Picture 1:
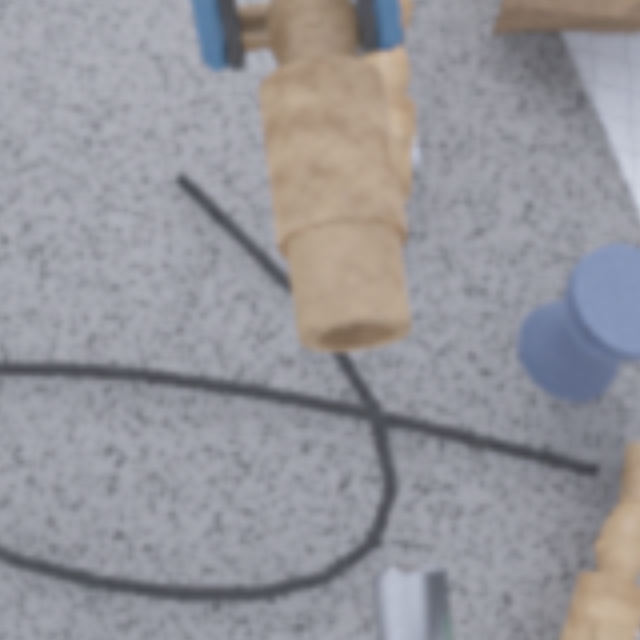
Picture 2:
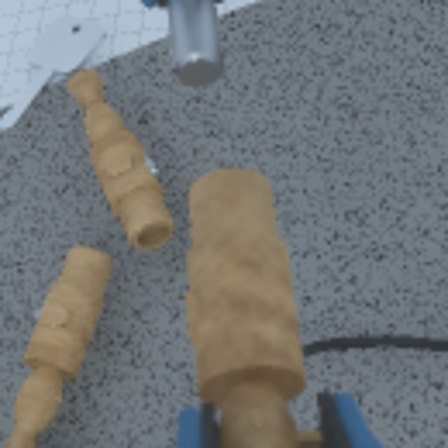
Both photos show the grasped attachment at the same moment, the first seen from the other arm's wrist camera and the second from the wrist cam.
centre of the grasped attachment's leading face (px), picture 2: [230, 192]
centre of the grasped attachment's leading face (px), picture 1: [355, 336]
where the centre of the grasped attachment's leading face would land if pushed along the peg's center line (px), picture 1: [384, 570]
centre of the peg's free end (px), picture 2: [199, 73]
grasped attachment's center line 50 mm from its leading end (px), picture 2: [257, 432]
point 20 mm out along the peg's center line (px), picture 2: [206, 143]
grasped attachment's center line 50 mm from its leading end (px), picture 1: [315, 44]
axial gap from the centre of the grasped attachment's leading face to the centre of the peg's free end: 34.1 mm
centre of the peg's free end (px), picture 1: [408, 568]
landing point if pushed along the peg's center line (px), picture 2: [214, 67]
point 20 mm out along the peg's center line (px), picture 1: [391, 430]
